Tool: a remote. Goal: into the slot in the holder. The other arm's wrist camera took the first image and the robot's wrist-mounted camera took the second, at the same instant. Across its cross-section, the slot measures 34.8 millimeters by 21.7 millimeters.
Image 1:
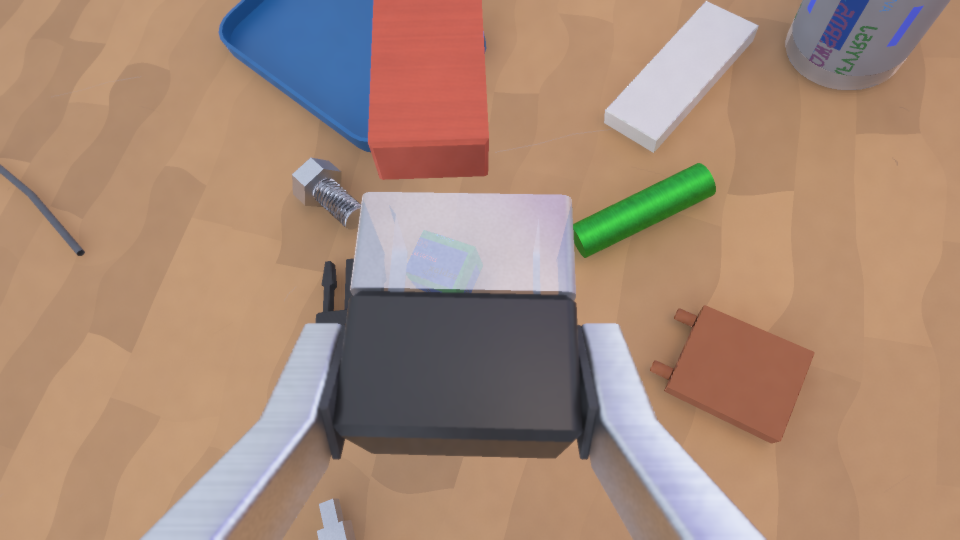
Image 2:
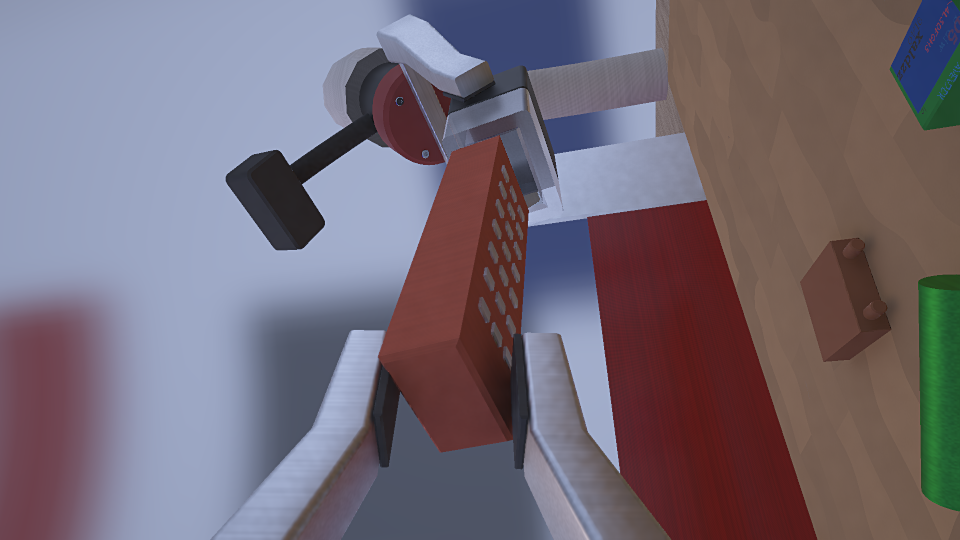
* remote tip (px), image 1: [431, 162]
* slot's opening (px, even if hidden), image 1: [469, 230]
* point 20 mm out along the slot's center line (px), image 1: [471, 166]
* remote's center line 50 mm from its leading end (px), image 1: [430, 22]
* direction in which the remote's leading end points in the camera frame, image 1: [0.04, 0.93, -0.36]
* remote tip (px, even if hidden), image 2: [491, 180]
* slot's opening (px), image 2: [504, 178]
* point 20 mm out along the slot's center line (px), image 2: [504, 203]
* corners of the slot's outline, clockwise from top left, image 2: [464, 149], [516, 131], [543, 205], [494, 219]
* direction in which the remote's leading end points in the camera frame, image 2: [0.10, -0.57, 0.81]
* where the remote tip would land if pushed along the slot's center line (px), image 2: [492, 156]
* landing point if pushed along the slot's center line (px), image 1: [426, 227]
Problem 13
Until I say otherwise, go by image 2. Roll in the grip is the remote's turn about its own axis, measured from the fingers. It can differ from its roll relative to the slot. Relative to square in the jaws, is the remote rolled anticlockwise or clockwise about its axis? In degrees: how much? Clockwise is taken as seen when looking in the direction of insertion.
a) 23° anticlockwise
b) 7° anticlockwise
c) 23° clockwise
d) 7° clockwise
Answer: a
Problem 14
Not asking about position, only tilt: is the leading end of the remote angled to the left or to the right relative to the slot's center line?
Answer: right
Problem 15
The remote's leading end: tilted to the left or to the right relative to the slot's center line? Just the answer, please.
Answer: right
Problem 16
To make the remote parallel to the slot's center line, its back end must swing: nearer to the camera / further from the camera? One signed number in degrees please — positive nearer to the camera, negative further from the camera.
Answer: -3
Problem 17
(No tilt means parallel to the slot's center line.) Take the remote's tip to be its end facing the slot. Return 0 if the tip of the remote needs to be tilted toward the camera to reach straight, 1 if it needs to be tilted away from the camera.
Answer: 0
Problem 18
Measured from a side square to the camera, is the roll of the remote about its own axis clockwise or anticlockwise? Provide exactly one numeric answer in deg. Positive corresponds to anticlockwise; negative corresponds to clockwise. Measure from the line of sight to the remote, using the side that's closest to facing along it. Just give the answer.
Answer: 31
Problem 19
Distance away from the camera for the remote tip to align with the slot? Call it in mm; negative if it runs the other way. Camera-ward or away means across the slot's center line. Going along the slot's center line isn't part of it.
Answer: 10
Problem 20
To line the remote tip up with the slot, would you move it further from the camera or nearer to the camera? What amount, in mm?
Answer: further, 10 mm
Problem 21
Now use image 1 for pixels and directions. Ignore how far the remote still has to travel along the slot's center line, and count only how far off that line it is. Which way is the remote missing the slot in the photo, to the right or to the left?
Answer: It's missing it to the left.
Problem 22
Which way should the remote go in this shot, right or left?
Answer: It should go right.
